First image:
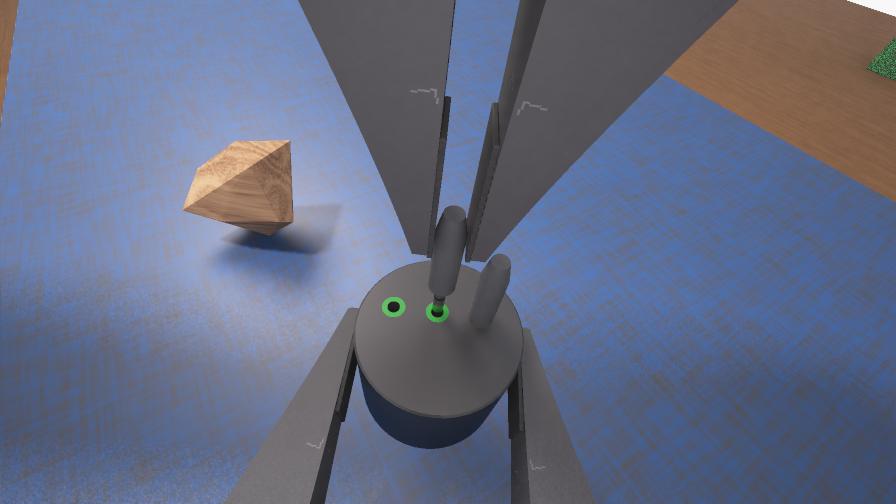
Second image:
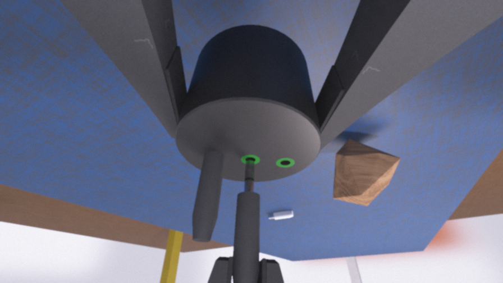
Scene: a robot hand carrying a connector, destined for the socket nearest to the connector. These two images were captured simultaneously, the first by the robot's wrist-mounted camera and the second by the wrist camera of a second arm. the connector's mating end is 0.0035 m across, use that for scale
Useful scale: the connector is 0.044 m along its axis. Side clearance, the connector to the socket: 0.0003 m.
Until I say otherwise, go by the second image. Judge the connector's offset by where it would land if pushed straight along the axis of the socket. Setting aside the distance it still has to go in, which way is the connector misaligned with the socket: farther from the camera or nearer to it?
Farther
